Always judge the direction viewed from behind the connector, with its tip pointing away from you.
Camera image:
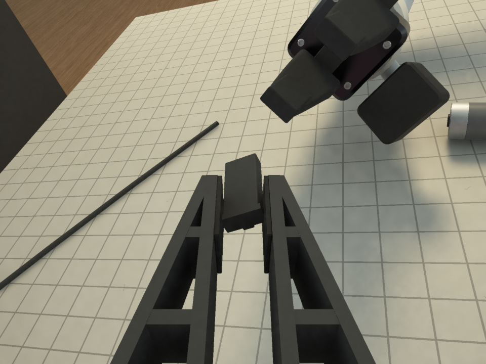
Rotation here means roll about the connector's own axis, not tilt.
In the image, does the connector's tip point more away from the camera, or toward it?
away
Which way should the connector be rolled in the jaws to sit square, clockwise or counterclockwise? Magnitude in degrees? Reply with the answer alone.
clockwise, 23.4°
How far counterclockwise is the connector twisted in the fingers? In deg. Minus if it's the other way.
+23.4
